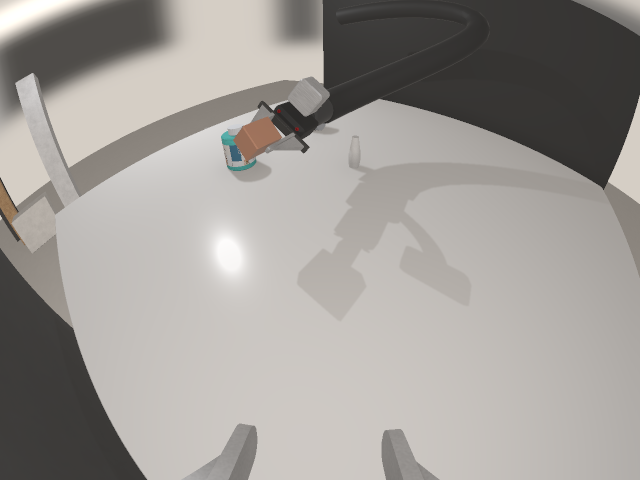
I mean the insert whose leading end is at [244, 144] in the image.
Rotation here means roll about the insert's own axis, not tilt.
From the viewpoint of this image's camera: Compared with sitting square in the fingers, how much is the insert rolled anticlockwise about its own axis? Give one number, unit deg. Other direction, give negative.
-9.6
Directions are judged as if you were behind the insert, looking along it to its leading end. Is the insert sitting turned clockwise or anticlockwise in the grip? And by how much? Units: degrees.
9.6° anticlockwise
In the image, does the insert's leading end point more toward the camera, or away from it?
Toward
